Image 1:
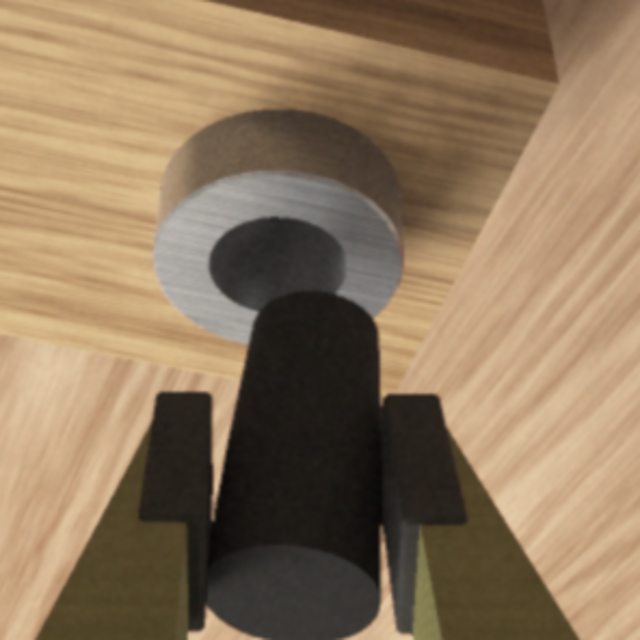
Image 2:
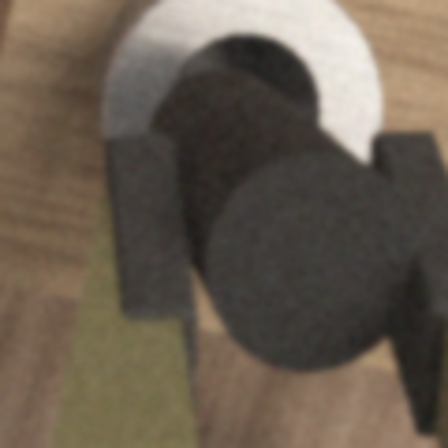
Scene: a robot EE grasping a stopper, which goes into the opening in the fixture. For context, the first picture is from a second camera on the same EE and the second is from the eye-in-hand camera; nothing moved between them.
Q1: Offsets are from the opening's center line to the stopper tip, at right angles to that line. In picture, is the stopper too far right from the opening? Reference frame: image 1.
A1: Yes
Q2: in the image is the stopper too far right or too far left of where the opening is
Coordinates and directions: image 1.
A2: too far right
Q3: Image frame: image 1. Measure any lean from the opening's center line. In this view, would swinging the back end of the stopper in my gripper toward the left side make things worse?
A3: Yes
